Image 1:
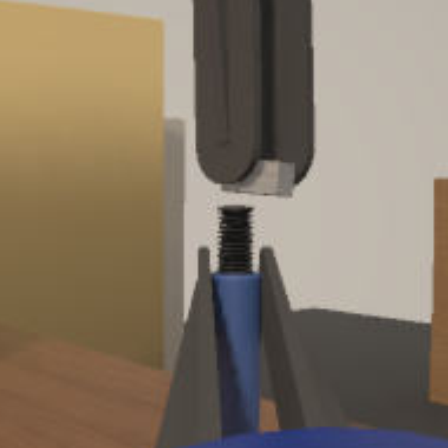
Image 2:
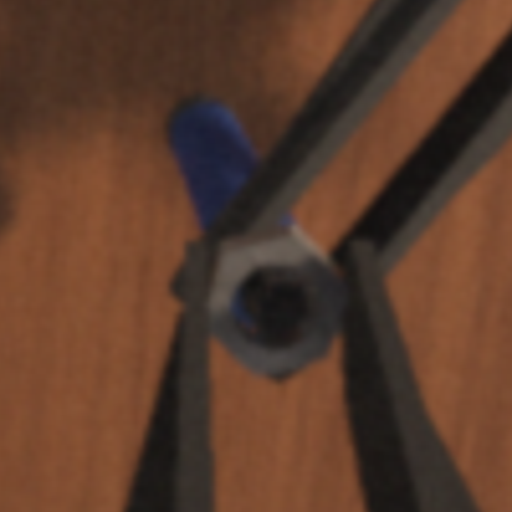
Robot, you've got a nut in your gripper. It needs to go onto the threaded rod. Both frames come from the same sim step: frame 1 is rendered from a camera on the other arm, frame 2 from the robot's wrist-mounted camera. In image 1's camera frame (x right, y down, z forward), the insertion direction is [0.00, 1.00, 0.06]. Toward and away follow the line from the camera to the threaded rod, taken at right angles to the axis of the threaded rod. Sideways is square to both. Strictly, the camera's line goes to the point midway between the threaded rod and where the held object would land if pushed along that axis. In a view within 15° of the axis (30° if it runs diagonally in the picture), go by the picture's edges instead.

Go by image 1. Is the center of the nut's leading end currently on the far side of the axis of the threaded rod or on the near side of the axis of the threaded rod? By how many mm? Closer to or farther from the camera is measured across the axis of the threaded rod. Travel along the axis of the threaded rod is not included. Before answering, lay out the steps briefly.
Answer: Image 1: leading end at (256, 194), threaded rod at (235, 206)
Image 2: leading end at (272, 291), threaded rod at (291, 320)
Let g be the gap along the axis, d the offset away from image 1's camera, and s the offset to the right in image 1
s ≈ 4.3 mm
In image 1 it looks 2.5 mm out along the axis: 1.0 g + 0.05 d = 2.5
In image 2 it looks -0.5 mm across the axis (right is positive): -0.95 d - 0.32 s = -0.5
Solving: g = 2.5 mm, d = -0.9 mm
=> 0.9 mm to the near side
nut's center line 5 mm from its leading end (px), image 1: (258, 169)
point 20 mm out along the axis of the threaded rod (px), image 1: (235, 109)
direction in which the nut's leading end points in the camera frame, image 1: [-0.08, 1.00, 0.05]
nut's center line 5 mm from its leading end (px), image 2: (274, 302)
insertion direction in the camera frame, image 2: [-0.08, -0.19, 0.98]
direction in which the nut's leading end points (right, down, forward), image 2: [-0.01, -0.14, 0.99]
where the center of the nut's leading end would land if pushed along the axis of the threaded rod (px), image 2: (269, 285)
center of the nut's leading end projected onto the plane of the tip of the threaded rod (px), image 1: (256, 206)
